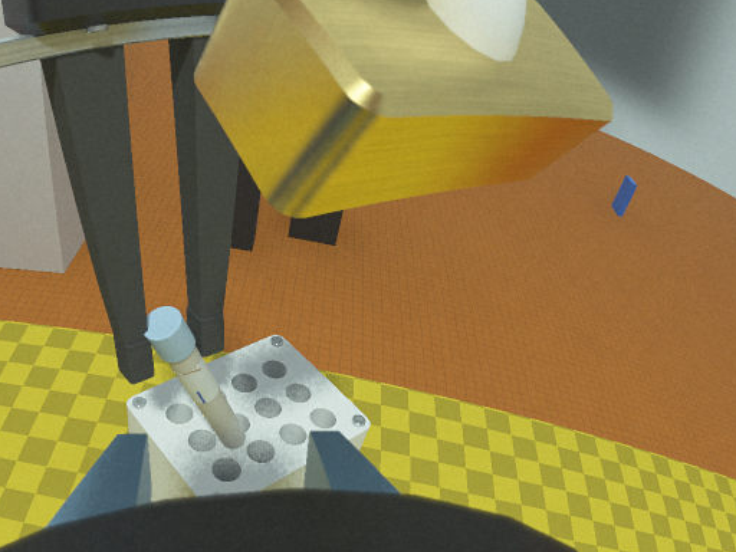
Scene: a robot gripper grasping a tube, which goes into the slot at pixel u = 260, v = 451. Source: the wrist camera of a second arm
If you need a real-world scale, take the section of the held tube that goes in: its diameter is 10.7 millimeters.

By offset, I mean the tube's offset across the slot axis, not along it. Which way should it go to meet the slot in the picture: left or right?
Right
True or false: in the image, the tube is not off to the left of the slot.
False
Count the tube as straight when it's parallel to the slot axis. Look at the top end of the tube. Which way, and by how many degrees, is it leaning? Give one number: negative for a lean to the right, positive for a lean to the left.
+18°
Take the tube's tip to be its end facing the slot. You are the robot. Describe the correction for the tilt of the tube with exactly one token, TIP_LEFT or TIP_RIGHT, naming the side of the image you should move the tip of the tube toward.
TIP_LEFT
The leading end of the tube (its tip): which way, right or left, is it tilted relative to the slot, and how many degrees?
Right, 18°
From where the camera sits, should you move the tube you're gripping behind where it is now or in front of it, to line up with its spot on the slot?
In front
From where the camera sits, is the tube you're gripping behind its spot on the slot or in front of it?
Behind
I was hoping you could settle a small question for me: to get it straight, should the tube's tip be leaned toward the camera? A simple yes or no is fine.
Yes
